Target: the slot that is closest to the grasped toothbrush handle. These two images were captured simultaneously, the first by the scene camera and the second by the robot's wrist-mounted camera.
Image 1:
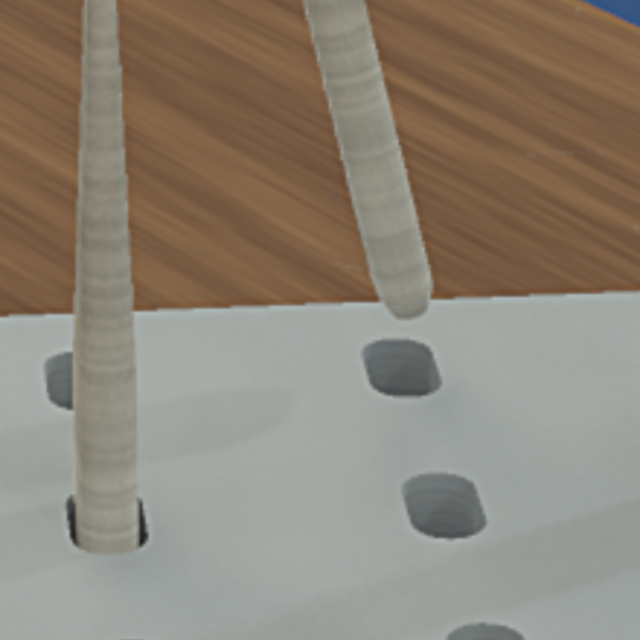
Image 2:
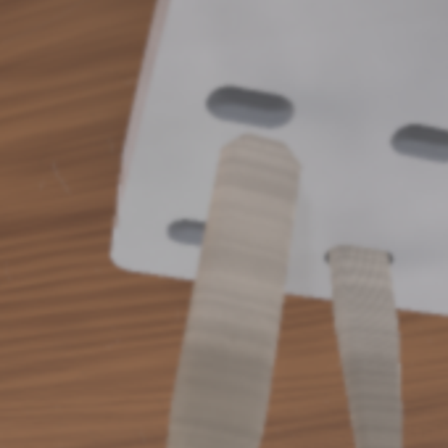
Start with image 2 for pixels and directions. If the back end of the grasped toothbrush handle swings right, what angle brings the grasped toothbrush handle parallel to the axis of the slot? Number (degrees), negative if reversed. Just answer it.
10
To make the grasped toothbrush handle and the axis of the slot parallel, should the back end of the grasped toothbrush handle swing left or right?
right
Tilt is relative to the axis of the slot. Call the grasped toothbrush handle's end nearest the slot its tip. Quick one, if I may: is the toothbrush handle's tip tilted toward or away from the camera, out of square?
Toward
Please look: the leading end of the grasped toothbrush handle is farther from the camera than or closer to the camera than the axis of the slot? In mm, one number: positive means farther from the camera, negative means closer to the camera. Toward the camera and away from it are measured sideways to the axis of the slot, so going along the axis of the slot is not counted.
0.2
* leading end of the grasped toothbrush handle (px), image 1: (408, 307)
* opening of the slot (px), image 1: (401, 367)
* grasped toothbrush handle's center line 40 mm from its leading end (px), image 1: (343, 40)
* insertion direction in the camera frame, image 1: [-0.02, 0.88, 0.48]
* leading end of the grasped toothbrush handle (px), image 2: (263, 143)
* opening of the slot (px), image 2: (250, 107)
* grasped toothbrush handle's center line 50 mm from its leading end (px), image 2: (224, 378)
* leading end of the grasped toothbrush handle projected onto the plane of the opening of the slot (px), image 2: (262, 108)
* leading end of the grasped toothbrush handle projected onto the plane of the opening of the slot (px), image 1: (407, 375)
